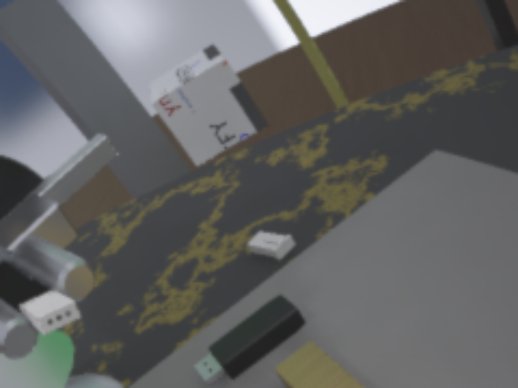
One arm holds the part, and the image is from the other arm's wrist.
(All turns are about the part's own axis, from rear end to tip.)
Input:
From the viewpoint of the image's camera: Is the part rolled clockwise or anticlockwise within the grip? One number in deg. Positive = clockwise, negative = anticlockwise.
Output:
19
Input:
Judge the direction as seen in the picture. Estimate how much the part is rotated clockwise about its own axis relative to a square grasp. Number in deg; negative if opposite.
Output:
19
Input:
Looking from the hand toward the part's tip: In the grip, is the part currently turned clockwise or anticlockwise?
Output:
anticlockwise
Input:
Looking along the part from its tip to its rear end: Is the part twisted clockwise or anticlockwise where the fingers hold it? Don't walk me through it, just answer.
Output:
clockwise
